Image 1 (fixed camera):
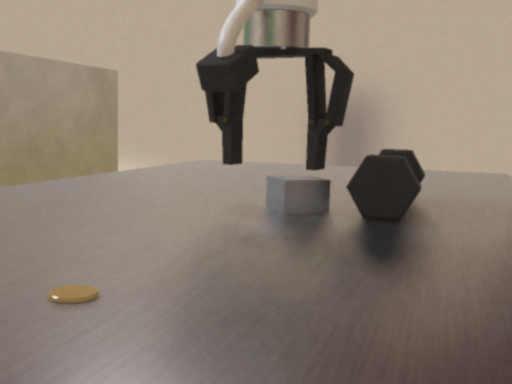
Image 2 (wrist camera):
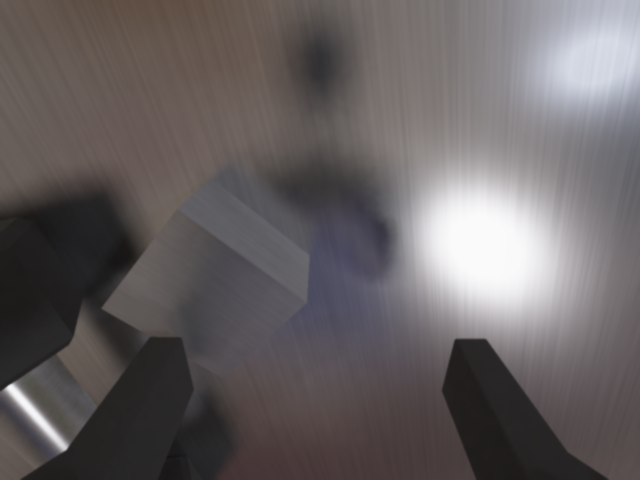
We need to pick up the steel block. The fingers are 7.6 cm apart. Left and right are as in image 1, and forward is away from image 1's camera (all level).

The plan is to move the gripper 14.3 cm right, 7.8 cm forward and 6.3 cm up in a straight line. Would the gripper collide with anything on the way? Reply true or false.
false
